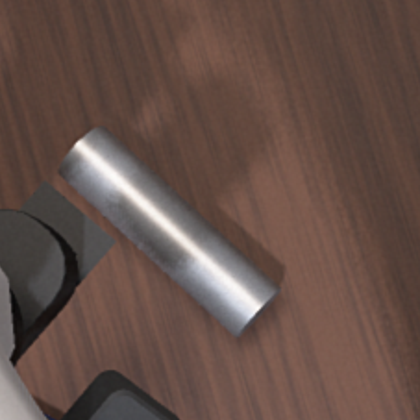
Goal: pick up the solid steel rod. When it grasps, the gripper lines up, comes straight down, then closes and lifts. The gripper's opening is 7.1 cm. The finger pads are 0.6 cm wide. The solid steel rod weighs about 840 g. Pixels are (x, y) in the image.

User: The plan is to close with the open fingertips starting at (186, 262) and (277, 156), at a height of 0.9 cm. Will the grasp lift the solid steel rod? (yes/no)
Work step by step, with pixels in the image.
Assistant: Way in: a finger hits the solid steel rod at (184, 262).
Answer: no
